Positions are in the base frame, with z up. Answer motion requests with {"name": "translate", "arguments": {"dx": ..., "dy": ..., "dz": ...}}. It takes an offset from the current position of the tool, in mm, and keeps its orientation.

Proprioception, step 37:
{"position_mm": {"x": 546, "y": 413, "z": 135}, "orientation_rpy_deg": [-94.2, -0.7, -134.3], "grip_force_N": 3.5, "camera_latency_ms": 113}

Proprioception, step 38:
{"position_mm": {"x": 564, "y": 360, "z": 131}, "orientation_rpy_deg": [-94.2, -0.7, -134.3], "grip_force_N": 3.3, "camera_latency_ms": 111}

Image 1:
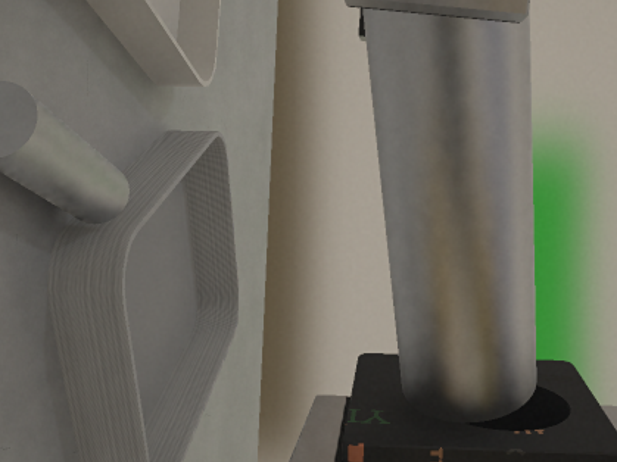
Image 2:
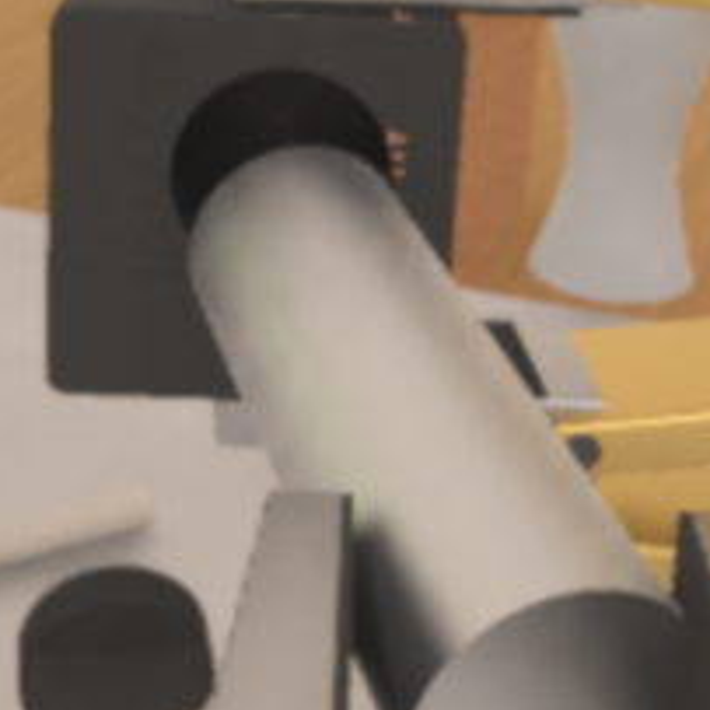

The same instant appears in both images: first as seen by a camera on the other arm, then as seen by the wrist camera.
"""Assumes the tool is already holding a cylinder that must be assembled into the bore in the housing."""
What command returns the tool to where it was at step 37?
{"name": "translate", "arguments": {"dx": -18, "dy": 53, "dz": 4}}
